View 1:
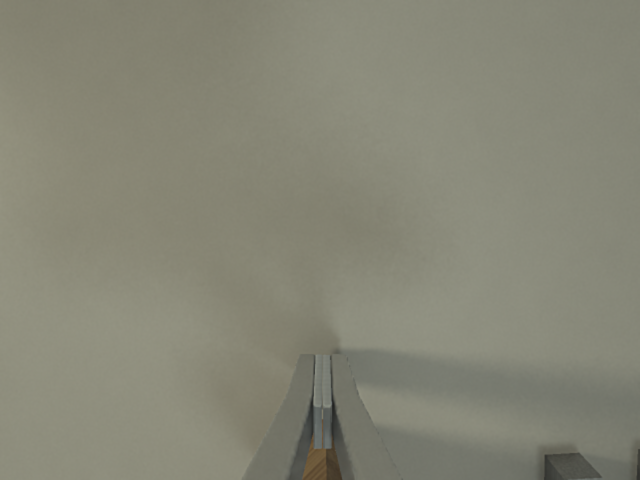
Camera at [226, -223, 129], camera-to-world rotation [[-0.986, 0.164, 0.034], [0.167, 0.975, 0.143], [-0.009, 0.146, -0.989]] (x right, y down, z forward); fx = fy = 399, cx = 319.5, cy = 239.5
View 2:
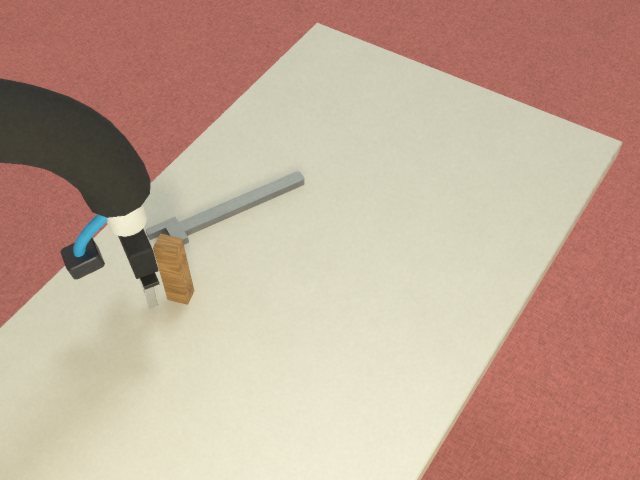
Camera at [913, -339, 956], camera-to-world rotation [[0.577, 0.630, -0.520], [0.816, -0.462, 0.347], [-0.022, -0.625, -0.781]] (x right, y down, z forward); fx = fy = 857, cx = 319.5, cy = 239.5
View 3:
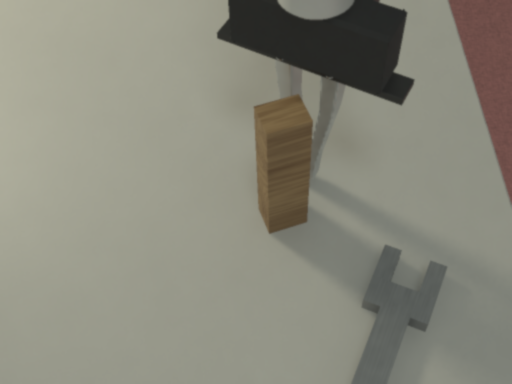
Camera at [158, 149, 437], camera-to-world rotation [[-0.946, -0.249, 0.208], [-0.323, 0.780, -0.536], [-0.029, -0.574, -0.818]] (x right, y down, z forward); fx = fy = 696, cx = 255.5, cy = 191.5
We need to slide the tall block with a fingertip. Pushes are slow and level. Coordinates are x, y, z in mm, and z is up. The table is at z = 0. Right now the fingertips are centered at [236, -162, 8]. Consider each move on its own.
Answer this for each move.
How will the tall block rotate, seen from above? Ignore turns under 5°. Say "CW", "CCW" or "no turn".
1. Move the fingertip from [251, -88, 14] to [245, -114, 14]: no turn
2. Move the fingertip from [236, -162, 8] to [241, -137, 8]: no turn
